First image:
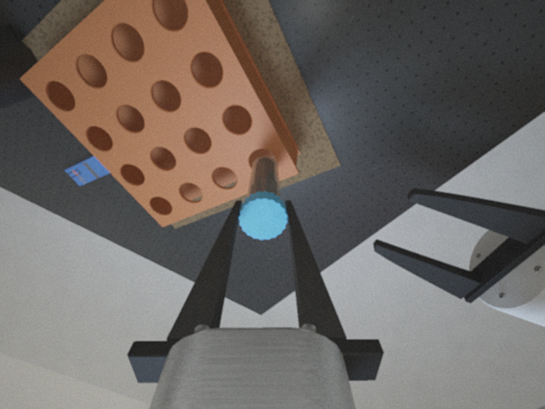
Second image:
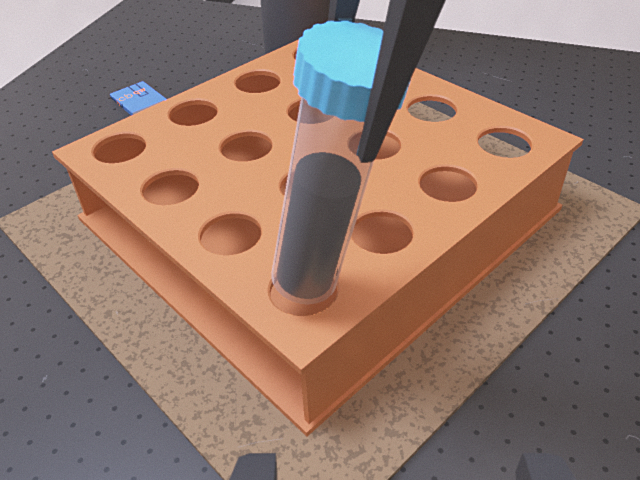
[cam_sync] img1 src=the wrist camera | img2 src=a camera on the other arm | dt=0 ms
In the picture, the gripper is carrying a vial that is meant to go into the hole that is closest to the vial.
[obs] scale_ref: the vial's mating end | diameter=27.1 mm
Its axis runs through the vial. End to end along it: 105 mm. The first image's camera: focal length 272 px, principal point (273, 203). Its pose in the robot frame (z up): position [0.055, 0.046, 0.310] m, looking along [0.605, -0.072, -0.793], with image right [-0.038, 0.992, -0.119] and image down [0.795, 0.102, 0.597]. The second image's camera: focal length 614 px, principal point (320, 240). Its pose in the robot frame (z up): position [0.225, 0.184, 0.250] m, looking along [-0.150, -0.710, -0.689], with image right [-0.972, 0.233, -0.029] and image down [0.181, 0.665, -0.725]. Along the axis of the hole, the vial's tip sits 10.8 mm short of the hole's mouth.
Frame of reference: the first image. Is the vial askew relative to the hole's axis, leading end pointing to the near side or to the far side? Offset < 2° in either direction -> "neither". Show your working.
Leading end at (265, 167)
50 mm back along its center line: (264, 187)
If it were straight, that would be at (257, 195)
The difference has a component of 8.8 px to the near side
At about 0.92 px/mm, that's 8.8 / 0.92 = 9.6 mm
Its rear end leans asin(9.6 / 50) = 11° that way, so its leading end points to the far side
Answer: Far side
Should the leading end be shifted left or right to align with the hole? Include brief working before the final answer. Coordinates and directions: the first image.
Leading end at (265, 167), hole at (262, 162)
Gap along the axis ≈ 10.8 mm
Pushed straight in, it lands at (266, 162)
Its miss has a component of 4.3 px right
Scale that way ≈ 0.94 px/mm
Offset = 4.3 / 0.94 = 4.6 mm
Answer: Left
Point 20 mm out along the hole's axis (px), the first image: (259, 171)
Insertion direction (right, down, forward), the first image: [0.12, -0.60, 0.79]
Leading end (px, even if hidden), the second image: (303, 278)
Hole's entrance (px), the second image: (303, 288)
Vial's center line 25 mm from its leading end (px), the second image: (313, 238)
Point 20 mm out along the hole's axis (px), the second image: (301, 254)
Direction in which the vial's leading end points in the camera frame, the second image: [-0.16, 0.66, 0.74]
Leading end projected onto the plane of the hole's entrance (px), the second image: (305, 296)
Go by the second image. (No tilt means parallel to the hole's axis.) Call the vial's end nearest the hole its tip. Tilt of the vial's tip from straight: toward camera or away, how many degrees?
Away, 5°
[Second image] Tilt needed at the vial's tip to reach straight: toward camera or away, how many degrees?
Toward, 5°
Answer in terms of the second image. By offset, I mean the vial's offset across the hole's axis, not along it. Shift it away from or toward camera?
Away
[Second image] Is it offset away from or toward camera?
Toward
